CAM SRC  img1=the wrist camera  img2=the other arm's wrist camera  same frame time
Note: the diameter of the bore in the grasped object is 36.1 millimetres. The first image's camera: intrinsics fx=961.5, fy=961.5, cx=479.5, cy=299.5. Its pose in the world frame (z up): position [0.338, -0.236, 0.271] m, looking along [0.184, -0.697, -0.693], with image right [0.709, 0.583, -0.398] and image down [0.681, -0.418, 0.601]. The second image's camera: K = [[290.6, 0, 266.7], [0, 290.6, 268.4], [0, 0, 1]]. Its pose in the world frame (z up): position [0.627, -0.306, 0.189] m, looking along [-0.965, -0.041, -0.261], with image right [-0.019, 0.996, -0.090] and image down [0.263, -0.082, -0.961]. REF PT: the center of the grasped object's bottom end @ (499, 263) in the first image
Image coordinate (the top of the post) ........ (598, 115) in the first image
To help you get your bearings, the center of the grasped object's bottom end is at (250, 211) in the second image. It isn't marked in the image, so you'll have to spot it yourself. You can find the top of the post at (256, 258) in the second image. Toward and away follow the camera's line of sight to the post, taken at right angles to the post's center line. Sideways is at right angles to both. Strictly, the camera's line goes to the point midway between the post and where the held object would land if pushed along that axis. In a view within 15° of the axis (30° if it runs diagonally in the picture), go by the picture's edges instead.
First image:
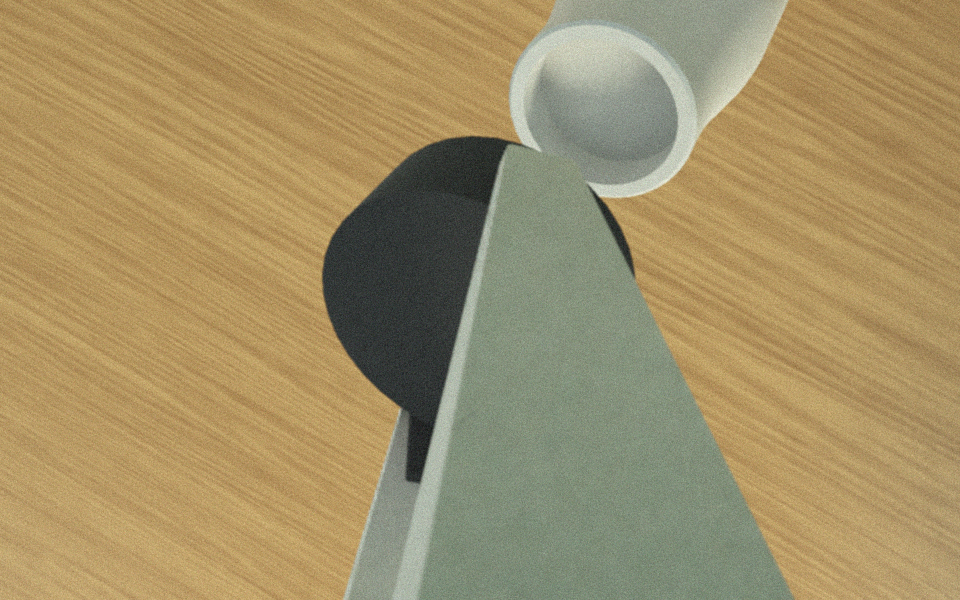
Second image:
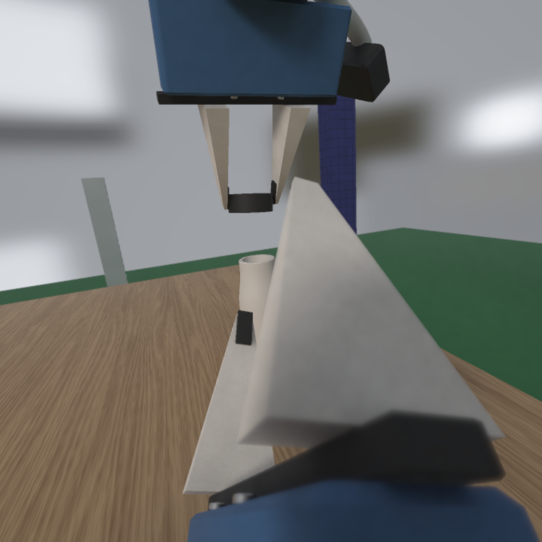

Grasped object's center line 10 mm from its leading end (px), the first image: (472, 302)
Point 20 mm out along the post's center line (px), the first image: (559, 174)
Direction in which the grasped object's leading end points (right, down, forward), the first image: [0.39, -0.55, 0.74]
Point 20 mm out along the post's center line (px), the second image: (254, 237)
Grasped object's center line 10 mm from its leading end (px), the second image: (250, 200)
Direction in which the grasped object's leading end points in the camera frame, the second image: [0.03, 0.97, 0.23]
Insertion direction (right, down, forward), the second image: [0.09, 0.96, 0.26]
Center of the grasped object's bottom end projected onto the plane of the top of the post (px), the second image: (255, 258)
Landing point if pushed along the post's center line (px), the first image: (595, 120)
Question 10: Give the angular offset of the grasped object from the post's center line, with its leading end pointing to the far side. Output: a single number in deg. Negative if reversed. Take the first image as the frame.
4
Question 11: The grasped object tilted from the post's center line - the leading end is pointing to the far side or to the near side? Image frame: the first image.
Far side
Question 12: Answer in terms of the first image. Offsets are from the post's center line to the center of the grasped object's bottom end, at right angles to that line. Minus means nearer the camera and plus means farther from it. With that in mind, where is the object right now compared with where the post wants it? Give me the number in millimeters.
+1.2 mm
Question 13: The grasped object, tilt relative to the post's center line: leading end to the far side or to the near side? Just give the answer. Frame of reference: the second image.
Near side
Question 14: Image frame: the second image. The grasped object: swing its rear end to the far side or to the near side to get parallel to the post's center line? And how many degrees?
2° to the near side
